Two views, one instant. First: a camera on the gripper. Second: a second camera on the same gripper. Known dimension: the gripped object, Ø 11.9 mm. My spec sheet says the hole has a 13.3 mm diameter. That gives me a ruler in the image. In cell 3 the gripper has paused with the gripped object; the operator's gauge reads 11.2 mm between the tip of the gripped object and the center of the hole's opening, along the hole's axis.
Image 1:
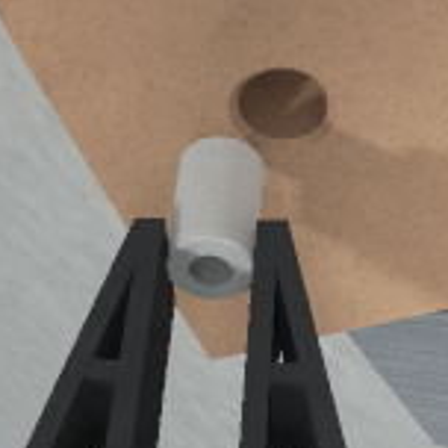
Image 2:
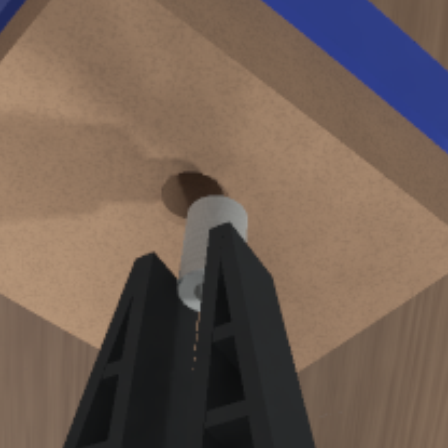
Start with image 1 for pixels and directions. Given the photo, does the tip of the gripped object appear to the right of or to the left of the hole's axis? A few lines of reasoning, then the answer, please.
Tip at (221, 168), hole at (282, 110)
Gap along the axis ≈ 11.2 mm
Pushed straight in, it lands at (227, 118)
Its miss has a component of 54.0 px left
Scale that way ≈ 6.84 px/mm
Offset = 54.0 / 6.84 = 7.9 mm
Answer: left
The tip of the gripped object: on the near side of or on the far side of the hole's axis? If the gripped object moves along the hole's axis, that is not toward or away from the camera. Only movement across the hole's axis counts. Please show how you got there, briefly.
Image 1: tip at (221, 168), hole at (282, 110)
Image 2: tip at (217, 218), hole at (191, 200)
Let g be the gap along the axis, d the offset away from image 1's camera, and s the offset to the right in image 1
s ≈ -7.9 mm
In image 1 it looks 8.8 mm out along the axis: 0.63 g + 0.78 d + 0.03 s = 8.8
In image 2 it looks 2.8 mm out along the axis: 0.67 g - 0.63 d + 0.39 s = 2.8
Solving: g = 11.2 mm, d = 2.6 mm
Answer: far side
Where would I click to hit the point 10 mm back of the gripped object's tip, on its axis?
(216, 218)
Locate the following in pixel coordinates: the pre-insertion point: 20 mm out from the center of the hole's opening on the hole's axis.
(276, 203)
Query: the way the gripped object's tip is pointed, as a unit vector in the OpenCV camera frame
[0.00, -0.70, 0.71]
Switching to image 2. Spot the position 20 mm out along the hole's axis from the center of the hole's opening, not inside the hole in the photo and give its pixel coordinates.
(182, 269)
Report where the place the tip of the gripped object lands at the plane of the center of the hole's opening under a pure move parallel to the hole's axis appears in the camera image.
(221, 181)
